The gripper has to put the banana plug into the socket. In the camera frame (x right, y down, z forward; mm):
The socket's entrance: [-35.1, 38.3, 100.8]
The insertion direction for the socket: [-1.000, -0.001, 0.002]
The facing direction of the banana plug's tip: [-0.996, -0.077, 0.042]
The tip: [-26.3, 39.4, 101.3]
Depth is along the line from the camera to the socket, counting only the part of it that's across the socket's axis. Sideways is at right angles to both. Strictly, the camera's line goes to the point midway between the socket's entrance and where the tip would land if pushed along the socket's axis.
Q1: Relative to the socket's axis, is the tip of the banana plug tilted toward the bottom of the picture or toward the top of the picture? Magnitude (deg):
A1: 5° up
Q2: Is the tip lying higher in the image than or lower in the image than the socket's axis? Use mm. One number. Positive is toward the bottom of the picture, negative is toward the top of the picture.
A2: 0.8
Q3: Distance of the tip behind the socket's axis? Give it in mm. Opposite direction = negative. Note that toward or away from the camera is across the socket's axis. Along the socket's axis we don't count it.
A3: 0.8
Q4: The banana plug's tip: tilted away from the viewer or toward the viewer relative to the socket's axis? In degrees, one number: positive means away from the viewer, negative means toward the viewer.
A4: 1
